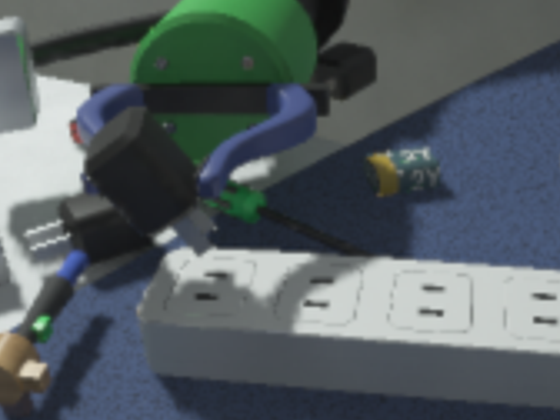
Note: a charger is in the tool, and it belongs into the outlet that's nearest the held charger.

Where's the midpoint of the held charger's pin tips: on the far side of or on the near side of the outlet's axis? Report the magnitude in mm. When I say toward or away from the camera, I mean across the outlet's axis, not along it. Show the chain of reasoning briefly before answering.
Lower end at [207, 241], outlet at [211, 285]
Gap along the axis ≈ 11.0 mm
Pushed straight in, it lands at [210, 268]
Its miss has a component of 16.9 px to the far side
Scale that way ≈ 1.68 px/mm
Offset = 16.9 / 1.68 = 10.1 mm
So: far side, 10.1 mm

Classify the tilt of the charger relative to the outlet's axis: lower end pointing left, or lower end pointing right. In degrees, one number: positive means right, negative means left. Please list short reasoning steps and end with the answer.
Lower end at [207, 241]
30 mm back along its center line: [149, 177]
If it were straight, that would be at [196, 160]
The difference has a component of 49.8 px left
At about 3.17 px/mm, that's 49.8 / 3.17 = 15.7 mm
Its rear end leans asin(15.7 / 30) = 32° that way, so its lower end points right
So: 32
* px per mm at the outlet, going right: 3.0
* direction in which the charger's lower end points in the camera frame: [0.59, 0.62, 0.51]
